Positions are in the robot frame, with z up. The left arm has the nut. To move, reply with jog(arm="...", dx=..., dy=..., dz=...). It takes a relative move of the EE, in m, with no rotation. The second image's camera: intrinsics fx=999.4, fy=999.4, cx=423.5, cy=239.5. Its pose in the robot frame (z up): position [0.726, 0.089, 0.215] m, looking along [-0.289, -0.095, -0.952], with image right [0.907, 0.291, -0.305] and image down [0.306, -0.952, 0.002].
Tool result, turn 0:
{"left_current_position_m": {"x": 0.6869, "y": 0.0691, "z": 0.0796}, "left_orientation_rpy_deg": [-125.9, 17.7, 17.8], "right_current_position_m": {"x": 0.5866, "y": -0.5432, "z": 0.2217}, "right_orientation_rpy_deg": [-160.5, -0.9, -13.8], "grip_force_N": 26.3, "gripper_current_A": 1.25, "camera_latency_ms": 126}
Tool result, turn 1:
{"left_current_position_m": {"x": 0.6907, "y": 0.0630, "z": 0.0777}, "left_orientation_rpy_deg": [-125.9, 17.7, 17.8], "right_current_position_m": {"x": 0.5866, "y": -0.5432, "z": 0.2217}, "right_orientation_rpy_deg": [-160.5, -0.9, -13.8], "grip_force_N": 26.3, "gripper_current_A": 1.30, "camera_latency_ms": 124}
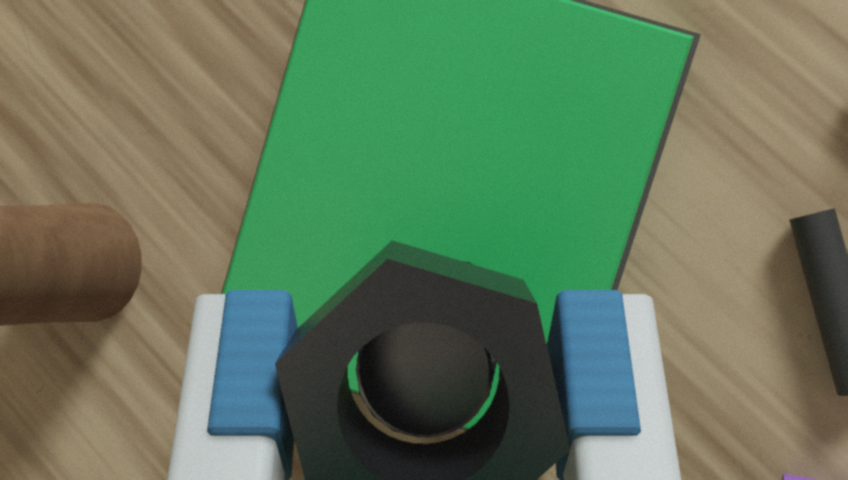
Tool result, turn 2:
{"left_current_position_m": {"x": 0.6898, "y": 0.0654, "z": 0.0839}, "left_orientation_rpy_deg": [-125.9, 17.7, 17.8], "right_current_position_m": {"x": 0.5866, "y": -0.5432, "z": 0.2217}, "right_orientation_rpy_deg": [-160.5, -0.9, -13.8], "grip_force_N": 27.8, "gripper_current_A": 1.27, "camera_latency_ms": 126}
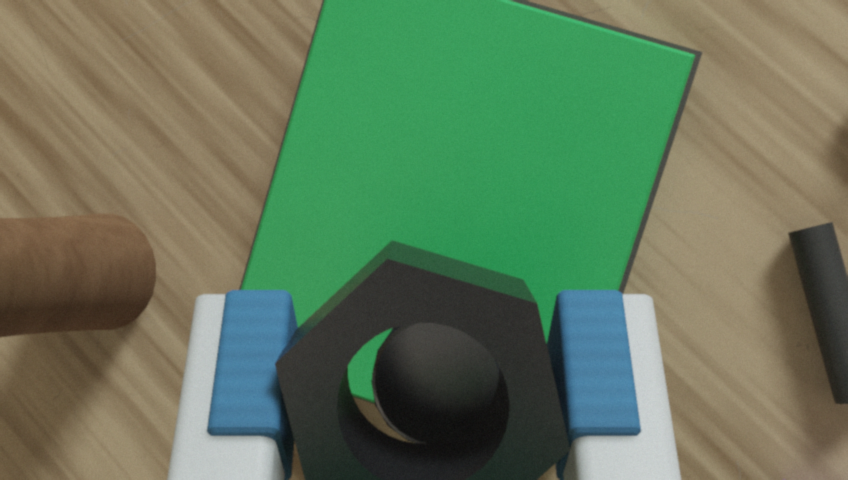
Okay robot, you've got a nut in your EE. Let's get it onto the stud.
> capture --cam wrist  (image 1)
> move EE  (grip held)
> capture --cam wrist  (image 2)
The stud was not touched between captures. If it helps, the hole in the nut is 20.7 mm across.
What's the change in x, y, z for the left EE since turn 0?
{"x": 0.0029, "y": -0.0037, "z": 0.0043}

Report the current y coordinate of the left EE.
0.0654 m
